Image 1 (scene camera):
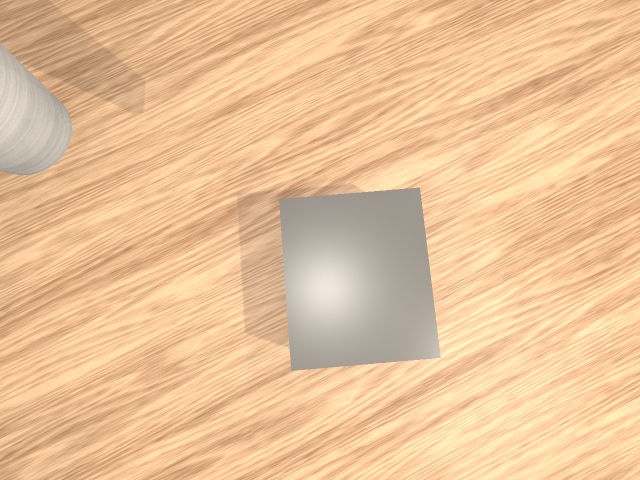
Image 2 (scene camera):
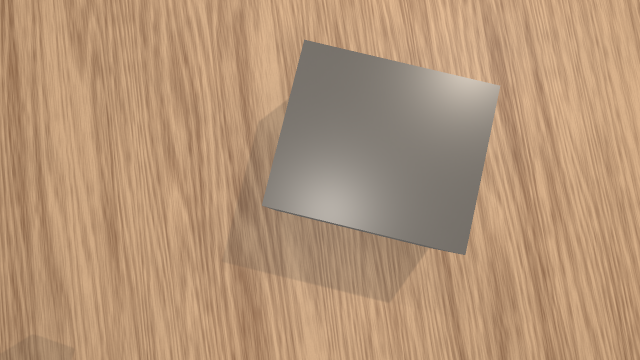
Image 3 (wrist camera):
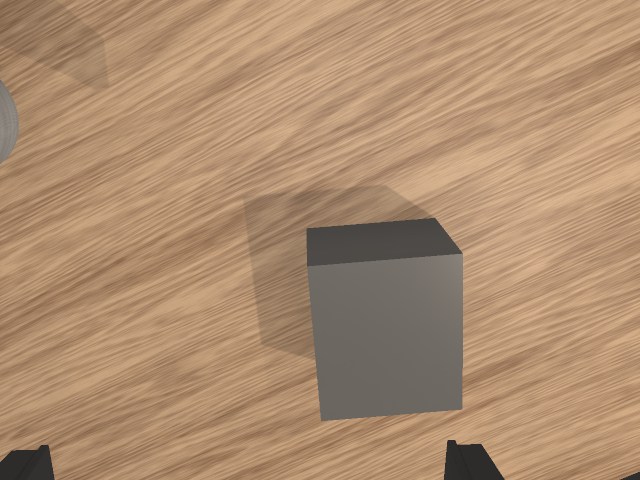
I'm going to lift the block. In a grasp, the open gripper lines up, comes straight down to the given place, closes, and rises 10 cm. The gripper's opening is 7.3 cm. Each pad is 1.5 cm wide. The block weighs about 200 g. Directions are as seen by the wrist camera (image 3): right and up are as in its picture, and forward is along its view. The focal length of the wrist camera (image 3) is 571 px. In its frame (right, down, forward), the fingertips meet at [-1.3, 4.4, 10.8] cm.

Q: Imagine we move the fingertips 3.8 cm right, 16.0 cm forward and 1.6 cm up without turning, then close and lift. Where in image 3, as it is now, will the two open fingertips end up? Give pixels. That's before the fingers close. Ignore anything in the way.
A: [294, 300] and [450, 299]

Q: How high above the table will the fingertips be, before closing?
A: 1.7 cm

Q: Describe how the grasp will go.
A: It's held firmly, and lifts cleanly.
